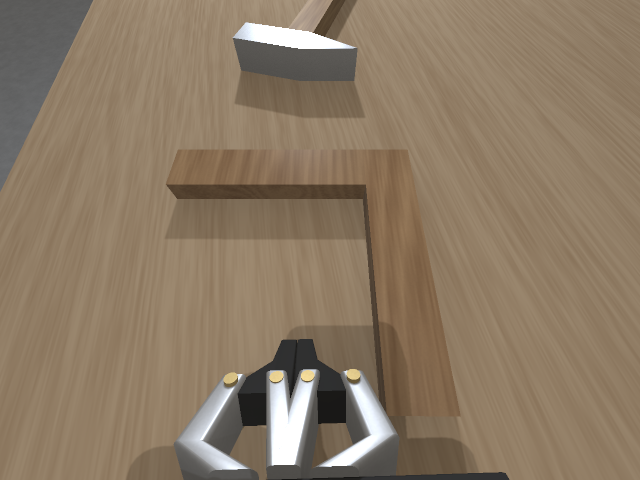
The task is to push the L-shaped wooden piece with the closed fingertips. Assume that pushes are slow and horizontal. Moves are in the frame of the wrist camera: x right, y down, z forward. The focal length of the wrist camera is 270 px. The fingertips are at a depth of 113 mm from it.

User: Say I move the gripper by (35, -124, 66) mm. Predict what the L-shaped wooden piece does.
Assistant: It slides along with almost no turn.

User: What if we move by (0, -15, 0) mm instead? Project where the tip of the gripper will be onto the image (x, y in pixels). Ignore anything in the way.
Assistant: (298, 316)

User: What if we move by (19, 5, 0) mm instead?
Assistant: (343, 365)
